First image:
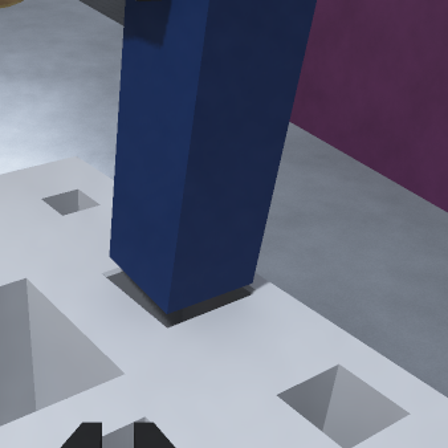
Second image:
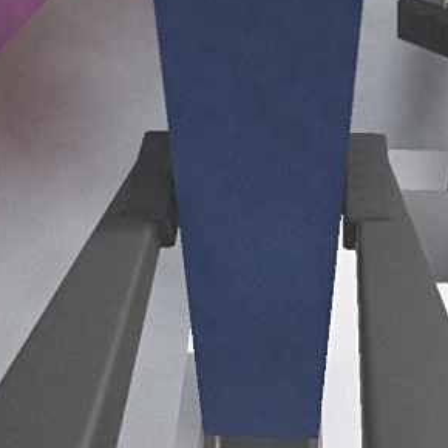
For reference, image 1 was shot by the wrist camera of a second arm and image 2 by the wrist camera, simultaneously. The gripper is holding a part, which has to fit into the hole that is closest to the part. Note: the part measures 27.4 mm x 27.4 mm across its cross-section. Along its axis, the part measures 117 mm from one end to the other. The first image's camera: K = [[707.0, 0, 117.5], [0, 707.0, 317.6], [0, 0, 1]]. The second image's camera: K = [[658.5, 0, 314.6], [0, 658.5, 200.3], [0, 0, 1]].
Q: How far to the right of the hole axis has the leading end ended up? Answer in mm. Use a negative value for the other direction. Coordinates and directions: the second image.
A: 0.6
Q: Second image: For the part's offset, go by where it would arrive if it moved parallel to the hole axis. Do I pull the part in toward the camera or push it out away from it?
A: Pull it in toward the camera, 0.7 mm.
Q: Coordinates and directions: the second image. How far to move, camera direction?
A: 0.7 mm toward the camera.
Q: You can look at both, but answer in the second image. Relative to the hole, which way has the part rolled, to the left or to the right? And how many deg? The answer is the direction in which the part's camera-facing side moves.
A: left, 2°
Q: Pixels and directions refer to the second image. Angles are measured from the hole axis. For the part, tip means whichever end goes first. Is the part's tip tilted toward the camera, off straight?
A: Yes.
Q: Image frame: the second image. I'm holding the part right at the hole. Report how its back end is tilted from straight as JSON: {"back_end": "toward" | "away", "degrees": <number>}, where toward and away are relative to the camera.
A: {"back_end": "away", "degrees": 5}
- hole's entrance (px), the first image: (178, 282)
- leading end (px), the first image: (179, 269)
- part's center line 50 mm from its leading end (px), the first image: (206, 85)
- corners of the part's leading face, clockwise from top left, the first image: (109, 256), (190, 231), (252, 283), (166, 314)
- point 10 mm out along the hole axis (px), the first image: (181, 250)
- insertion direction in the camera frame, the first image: [-0.01, 0.82, 0.58]
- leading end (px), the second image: (265, 387)
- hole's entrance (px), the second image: (262, 398)
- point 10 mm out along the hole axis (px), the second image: (262, 379)
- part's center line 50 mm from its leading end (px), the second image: (265, 247)
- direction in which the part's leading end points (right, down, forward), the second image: [-0.05, 0.76, 0.65]
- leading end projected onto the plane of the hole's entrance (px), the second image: (265, 395)
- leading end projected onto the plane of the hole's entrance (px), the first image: (178, 284)
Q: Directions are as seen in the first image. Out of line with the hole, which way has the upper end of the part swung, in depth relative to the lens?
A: Toward the lens
